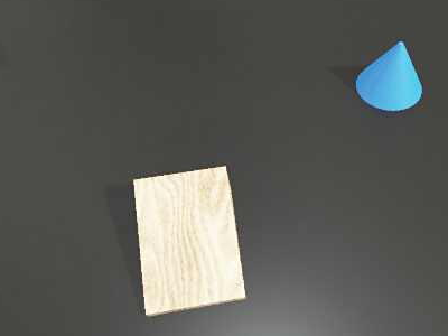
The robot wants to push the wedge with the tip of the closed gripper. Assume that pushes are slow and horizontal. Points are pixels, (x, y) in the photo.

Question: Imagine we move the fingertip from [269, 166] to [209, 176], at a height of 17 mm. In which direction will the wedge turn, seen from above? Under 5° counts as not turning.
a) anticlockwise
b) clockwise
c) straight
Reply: a
